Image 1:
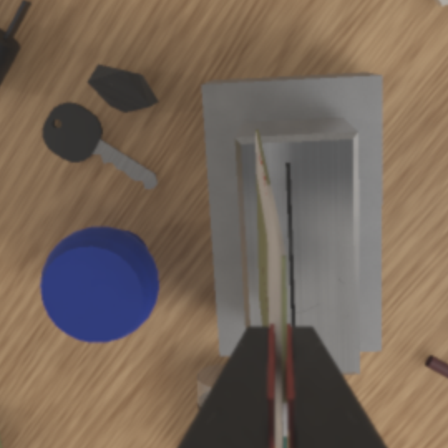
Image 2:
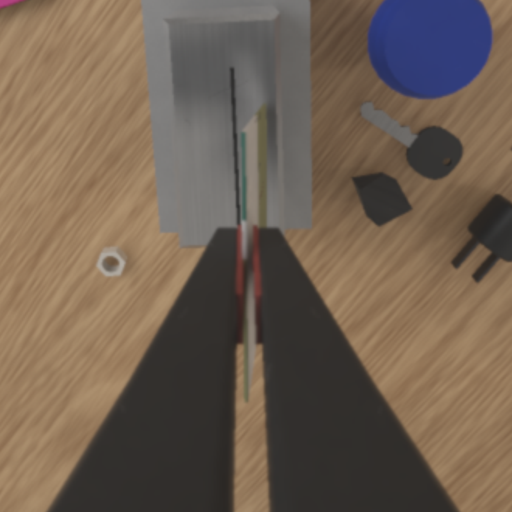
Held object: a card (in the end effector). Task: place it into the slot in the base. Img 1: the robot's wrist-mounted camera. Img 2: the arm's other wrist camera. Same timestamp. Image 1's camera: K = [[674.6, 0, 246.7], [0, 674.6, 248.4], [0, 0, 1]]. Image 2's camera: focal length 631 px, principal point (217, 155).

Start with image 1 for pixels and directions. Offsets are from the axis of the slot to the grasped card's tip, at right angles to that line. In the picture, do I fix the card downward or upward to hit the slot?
Fix it downward in the picture.

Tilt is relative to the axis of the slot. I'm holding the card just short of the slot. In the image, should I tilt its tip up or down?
Down

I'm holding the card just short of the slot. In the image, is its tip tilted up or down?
Up

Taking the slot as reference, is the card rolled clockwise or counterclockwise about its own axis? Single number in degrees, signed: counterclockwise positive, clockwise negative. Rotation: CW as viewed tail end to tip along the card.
-1

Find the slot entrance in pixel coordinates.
(290, 251)

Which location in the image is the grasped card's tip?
(258, 219)

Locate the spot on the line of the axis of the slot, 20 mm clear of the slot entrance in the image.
(292, 271)

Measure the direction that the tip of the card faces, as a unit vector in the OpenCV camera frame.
[-0.04, -0.40, 0.91]

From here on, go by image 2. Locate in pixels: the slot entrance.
(235, 150)

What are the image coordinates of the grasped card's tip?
(265, 186)

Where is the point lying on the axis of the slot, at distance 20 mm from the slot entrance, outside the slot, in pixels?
(234, 168)

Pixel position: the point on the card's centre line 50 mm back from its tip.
(256, 224)

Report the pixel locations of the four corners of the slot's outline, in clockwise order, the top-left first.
(230, 70), (234, 70), (240, 224), (236, 224)

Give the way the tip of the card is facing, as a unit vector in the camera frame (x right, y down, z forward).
[0.12, -0.14, 0.98]

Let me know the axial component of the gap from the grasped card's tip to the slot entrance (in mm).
4 mm

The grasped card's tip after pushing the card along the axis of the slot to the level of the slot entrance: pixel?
(264, 182)

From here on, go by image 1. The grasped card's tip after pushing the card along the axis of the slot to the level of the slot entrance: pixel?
(259, 216)
